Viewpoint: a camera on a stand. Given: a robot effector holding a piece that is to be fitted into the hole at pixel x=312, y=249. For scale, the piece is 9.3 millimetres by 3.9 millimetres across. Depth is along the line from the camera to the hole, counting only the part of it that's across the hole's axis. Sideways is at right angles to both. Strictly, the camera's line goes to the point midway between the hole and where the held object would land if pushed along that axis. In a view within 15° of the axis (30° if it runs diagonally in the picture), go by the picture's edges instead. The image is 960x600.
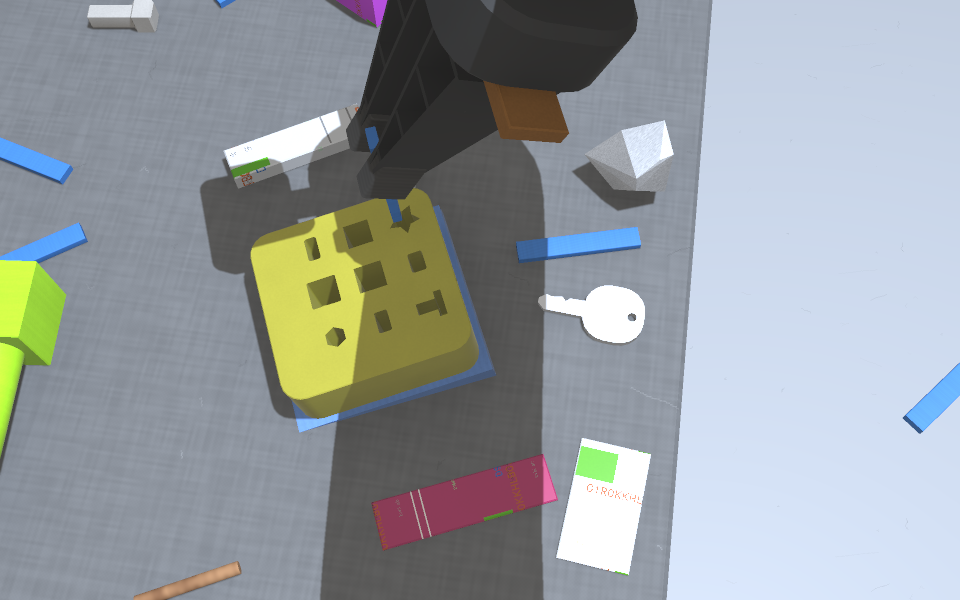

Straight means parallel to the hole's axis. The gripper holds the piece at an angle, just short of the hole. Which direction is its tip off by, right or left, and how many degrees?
Left, 3 degrees

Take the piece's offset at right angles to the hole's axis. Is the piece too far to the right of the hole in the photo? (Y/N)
Y
